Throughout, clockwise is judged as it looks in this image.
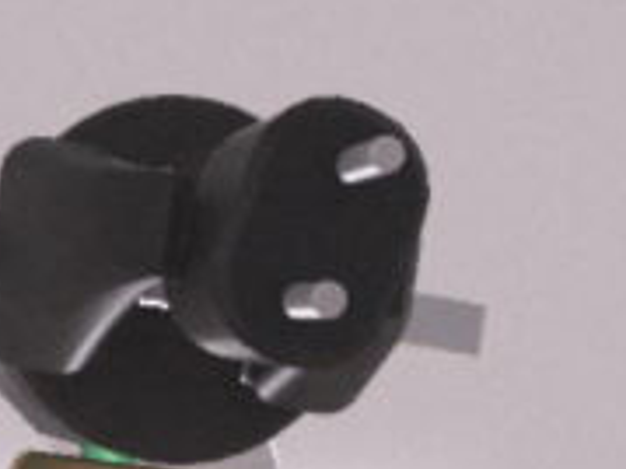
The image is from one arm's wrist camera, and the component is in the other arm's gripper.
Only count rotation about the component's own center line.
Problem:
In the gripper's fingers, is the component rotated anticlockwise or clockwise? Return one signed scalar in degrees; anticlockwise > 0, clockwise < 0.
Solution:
-13

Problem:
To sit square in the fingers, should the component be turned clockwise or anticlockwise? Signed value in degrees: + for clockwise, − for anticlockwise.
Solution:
-13
